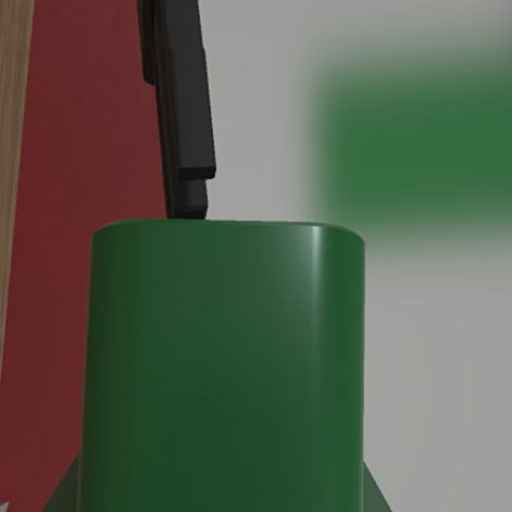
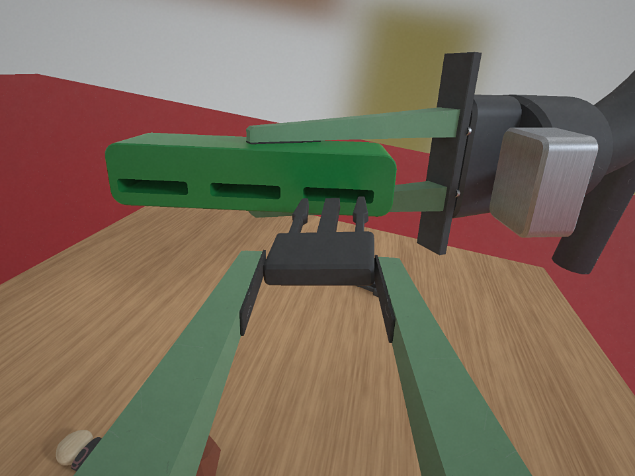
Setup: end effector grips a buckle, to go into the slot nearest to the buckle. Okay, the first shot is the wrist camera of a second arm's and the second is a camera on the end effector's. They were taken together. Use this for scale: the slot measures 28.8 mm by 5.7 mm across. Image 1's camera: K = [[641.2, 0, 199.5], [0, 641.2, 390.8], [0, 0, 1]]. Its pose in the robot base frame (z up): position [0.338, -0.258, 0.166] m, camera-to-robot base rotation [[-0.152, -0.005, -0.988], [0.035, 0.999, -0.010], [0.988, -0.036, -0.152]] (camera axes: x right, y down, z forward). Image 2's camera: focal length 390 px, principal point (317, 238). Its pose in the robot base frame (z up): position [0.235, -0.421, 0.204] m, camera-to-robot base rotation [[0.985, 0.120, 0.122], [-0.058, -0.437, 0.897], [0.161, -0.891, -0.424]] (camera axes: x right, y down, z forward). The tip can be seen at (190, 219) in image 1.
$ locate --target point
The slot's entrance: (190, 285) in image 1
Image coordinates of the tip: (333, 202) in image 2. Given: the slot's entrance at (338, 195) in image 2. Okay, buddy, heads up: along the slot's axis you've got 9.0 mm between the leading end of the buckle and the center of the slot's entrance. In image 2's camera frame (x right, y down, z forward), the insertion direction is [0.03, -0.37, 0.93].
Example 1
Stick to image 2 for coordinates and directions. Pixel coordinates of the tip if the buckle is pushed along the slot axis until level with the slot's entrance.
(332, 196)
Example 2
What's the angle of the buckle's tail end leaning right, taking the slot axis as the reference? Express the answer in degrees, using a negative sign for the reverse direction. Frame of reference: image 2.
-6
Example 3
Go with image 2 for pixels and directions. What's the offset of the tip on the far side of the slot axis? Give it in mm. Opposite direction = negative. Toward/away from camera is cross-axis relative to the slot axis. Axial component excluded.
0
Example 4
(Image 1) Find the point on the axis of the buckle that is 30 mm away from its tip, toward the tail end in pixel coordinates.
(169, 12)
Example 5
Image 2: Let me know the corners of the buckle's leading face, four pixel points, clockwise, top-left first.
(301, 198), (364, 196), (365, 206), (302, 208)
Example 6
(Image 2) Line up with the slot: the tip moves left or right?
Right
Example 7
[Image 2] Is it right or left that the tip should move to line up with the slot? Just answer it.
Right
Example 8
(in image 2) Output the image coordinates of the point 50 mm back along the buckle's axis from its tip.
(317, 276)
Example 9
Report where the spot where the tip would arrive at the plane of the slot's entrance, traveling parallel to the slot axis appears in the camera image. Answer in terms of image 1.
(187, 289)
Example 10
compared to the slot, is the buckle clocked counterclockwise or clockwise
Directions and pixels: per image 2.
counterclockwise
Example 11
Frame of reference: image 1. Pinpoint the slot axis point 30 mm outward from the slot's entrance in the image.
(198, 50)
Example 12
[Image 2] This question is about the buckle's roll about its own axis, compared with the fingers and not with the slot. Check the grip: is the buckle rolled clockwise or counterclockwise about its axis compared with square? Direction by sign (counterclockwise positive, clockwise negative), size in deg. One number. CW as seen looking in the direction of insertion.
7
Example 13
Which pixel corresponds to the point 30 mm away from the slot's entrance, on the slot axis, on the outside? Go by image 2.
(340, 219)
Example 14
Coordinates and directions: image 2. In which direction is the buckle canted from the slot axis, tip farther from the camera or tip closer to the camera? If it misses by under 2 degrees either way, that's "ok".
Closer
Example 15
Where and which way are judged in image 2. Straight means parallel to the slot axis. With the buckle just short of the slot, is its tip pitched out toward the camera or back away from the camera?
Out toward the camera
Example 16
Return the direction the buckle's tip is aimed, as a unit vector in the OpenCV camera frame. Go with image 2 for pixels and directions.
[0.12, -0.49, 0.86]
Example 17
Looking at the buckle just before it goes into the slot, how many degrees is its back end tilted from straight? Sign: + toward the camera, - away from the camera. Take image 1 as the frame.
-6°
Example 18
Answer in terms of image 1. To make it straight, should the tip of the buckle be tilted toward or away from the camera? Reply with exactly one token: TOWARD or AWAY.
AWAY
